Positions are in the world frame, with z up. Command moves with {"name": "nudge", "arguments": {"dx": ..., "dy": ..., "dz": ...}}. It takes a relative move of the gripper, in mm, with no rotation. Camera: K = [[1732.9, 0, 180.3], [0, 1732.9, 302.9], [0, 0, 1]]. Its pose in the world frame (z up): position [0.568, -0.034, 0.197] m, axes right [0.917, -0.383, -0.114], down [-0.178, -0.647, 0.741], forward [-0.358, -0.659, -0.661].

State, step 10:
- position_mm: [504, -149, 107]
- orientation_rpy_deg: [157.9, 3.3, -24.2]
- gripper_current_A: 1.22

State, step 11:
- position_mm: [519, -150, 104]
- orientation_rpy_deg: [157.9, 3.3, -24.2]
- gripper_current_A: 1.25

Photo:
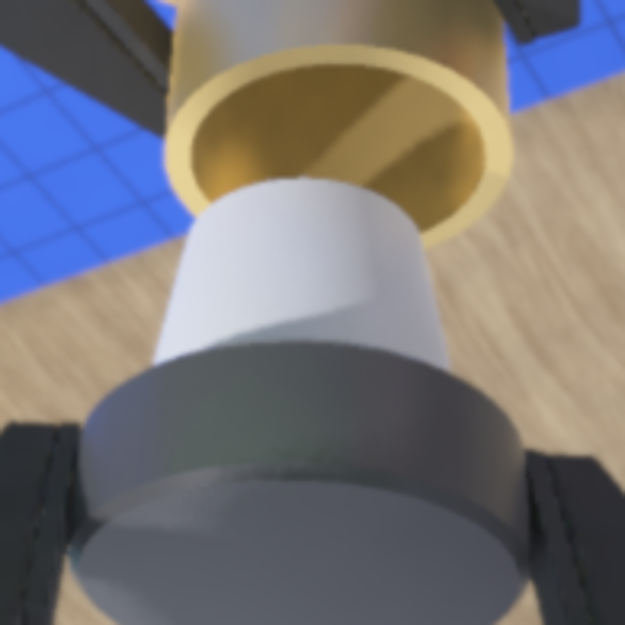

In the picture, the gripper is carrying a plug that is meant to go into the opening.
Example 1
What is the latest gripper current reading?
1.25 A
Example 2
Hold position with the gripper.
{"name": "nudge", "arguments": {"dx": 0, "dy": 0, "dz": 0}}
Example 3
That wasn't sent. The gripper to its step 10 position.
{"name": "nudge", "arguments": {"dx": -15, "dy": 1, "dz": 3}}
